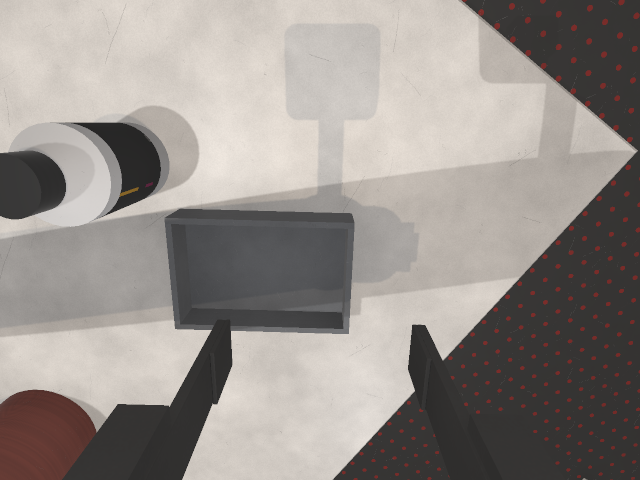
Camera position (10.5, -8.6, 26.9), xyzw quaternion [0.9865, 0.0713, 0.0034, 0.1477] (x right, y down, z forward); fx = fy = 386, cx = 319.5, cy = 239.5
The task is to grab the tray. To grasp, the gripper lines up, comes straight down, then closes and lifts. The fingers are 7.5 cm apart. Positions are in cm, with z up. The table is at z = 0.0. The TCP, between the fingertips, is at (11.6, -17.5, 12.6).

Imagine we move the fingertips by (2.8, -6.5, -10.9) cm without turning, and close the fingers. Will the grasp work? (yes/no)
no

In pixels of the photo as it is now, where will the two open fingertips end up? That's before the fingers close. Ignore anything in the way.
(296, 344) and (397, 346)

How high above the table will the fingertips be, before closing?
1.8 cm

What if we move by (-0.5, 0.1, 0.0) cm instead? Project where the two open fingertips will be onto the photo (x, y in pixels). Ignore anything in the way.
(220, 338) and (399, 343)
